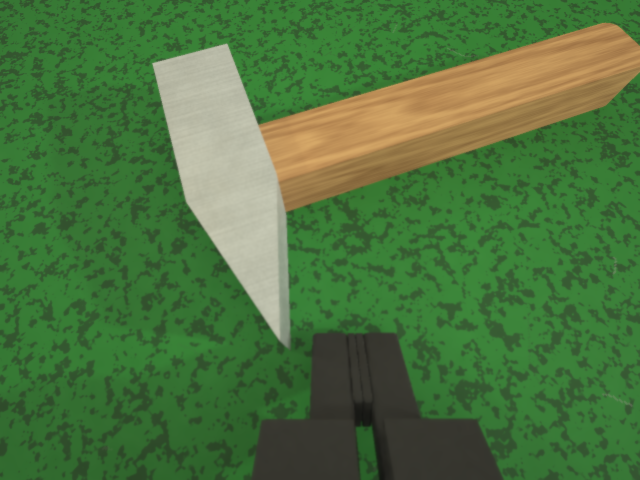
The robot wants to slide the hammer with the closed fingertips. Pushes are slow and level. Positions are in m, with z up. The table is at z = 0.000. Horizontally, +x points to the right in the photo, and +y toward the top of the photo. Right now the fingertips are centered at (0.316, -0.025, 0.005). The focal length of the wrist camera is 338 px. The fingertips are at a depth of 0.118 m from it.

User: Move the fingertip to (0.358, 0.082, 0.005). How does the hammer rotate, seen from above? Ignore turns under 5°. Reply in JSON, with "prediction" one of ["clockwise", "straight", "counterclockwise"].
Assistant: {"prediction": "counterclockwise"}

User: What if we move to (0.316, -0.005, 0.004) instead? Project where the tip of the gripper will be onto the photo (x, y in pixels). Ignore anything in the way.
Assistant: (352, 288)

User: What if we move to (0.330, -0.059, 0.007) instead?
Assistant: (405, 461)

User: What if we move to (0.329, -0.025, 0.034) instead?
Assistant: (412, 332)

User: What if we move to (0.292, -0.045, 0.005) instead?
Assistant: (282, 408)

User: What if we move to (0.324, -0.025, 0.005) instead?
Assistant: (377, 344)

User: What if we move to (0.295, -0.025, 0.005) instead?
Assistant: (294, 344)

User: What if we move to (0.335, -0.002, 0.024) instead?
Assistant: (416, 264)
